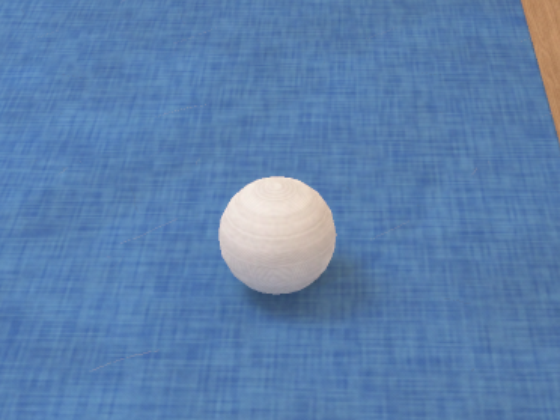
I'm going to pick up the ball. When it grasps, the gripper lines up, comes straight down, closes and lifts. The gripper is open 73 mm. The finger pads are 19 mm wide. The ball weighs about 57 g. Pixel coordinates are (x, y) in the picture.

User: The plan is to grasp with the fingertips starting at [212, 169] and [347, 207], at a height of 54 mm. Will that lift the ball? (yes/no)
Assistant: no
